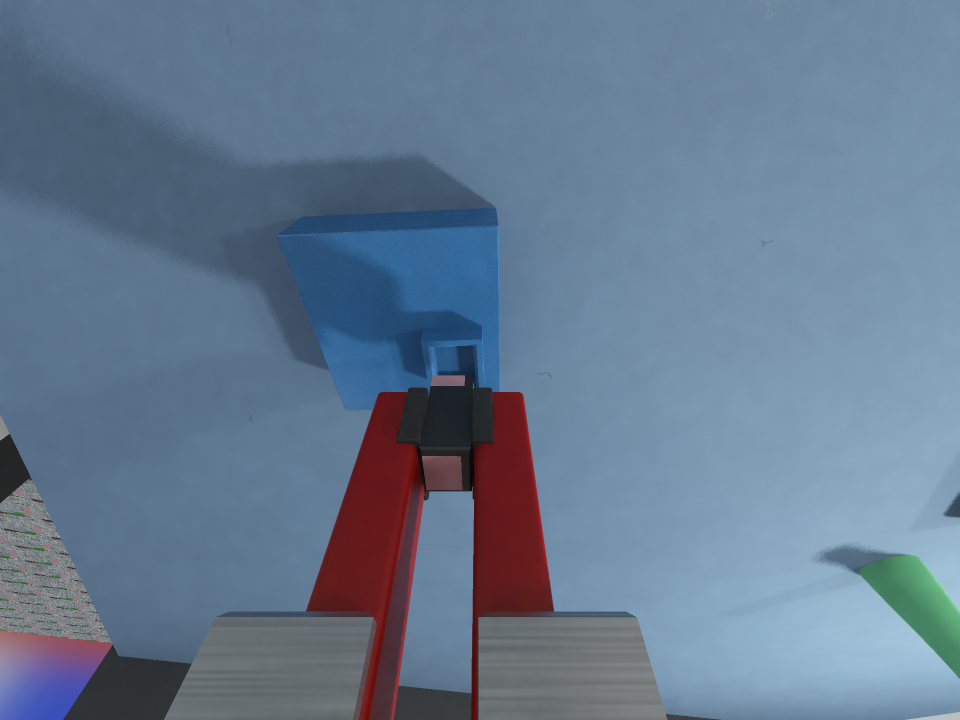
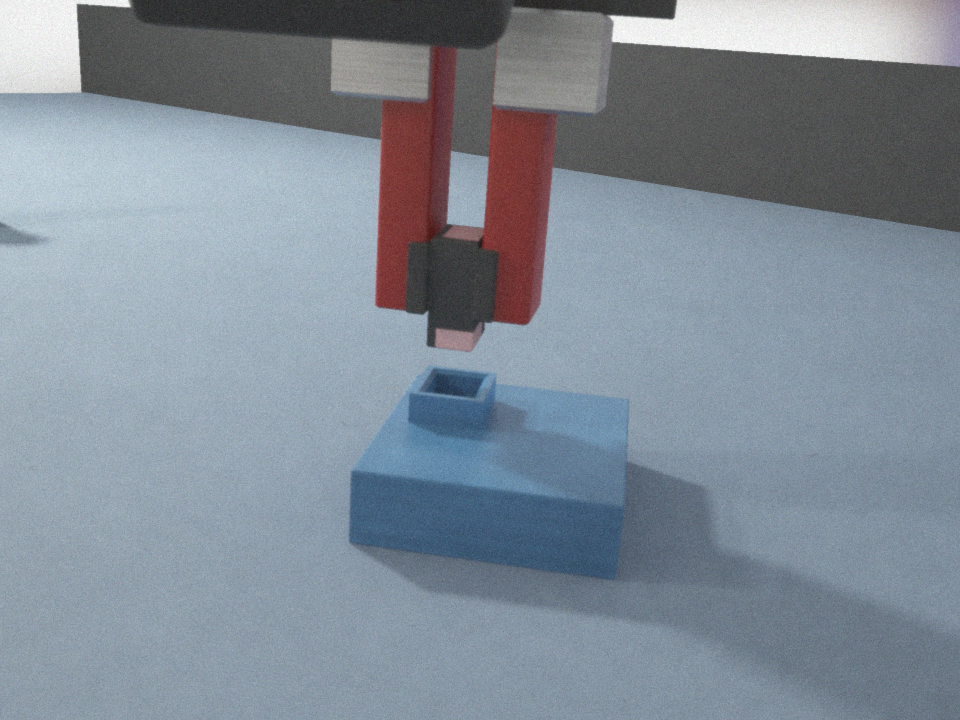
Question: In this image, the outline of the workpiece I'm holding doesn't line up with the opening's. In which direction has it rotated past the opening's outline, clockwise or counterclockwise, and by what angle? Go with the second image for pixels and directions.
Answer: Clockwise, 2.6°.
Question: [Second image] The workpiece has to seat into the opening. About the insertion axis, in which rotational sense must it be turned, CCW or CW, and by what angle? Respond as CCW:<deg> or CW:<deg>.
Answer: CCW:2.6
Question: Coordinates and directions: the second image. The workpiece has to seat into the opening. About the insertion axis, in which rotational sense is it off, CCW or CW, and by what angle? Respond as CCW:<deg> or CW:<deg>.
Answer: CW:2.6
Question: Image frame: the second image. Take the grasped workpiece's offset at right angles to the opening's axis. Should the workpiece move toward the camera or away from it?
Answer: toward
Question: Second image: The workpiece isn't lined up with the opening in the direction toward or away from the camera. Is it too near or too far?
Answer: Too far
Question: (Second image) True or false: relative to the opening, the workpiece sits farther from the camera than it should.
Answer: True
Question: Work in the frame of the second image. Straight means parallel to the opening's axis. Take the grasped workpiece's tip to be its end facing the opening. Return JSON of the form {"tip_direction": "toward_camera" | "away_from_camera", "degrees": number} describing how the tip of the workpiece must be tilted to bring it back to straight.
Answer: {"tip_direction": "toward_camera", "degrees": 3.6}
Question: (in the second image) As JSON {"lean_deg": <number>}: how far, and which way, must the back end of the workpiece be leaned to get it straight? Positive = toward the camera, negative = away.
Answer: {"lean_deg": -3.6}
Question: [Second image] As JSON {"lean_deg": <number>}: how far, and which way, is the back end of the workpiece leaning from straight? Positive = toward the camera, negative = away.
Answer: {"lean_deg": 3.6}
